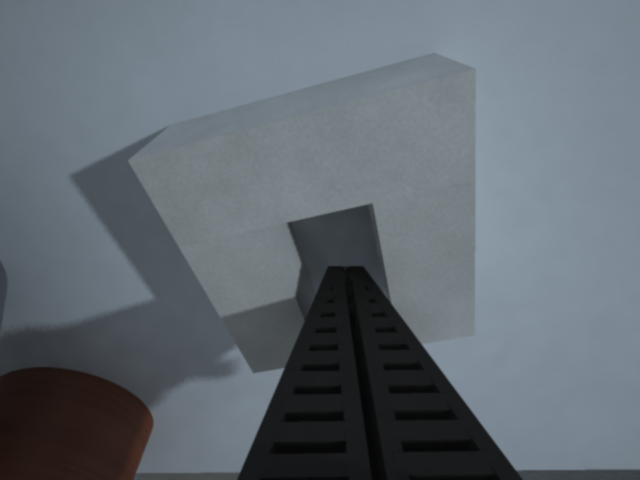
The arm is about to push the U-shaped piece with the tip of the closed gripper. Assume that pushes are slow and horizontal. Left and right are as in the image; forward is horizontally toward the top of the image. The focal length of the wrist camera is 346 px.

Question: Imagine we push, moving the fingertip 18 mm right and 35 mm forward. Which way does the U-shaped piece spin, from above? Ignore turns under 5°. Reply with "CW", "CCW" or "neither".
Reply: CCW

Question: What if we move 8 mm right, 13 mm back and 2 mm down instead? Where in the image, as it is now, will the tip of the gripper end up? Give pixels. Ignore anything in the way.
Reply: (364, 308)
